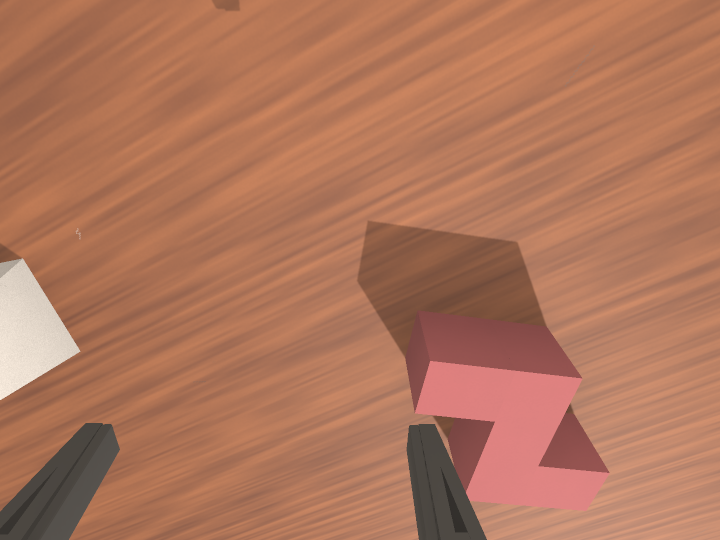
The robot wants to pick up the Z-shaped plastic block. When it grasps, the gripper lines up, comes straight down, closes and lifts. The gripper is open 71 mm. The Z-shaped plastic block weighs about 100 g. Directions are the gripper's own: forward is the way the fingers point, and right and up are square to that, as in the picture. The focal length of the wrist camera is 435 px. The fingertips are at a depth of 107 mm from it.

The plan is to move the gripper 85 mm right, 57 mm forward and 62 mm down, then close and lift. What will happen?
It's held firmly, and lifts cleanly.
